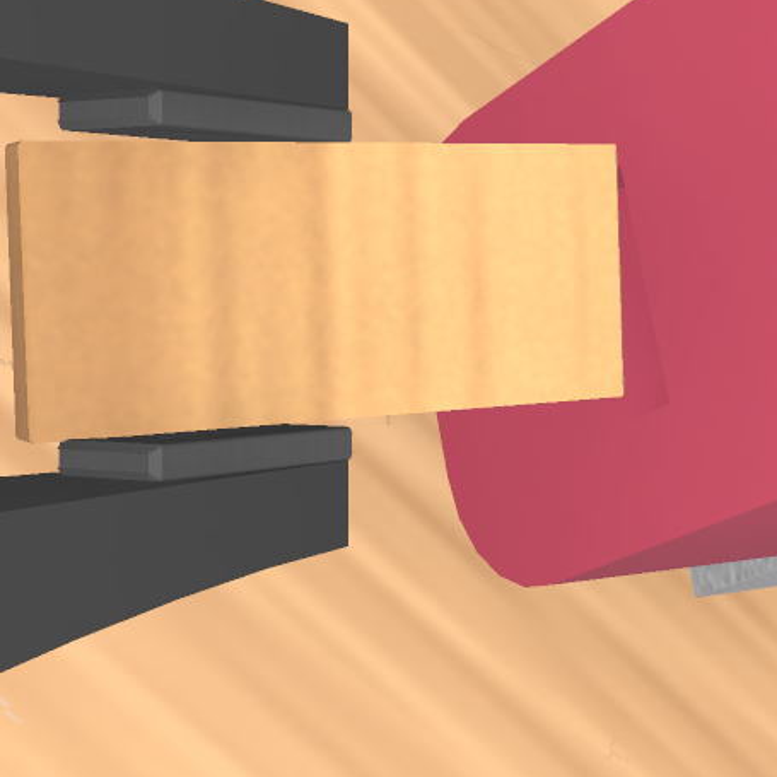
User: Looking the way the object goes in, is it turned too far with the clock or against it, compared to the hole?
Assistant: With it

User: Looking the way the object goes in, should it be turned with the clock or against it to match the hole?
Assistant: Against it

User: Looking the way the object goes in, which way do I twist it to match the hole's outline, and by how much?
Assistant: Counterclockwise, 18.6°

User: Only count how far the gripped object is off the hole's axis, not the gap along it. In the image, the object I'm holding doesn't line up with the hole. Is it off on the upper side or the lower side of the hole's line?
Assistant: upper

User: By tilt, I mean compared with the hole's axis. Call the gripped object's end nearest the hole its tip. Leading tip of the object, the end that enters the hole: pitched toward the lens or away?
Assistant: Toward the lens

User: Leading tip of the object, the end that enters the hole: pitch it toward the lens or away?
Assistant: Away

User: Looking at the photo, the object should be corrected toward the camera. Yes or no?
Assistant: No

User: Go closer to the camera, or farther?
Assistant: Farther.

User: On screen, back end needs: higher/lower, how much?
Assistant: Higher, 2.3°

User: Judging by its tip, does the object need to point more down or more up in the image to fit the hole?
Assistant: down
